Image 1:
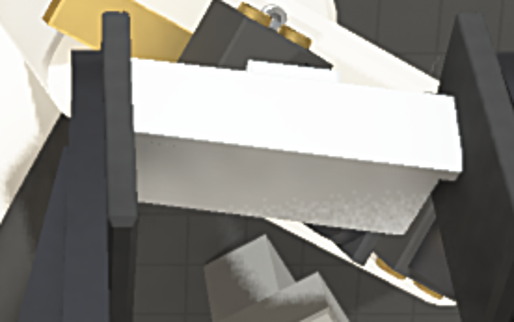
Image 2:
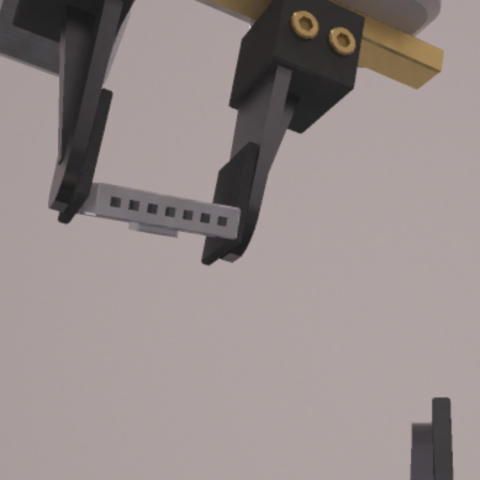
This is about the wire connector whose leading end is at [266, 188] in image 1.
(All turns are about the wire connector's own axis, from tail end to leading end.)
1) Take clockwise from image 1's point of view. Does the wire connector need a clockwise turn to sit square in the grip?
no
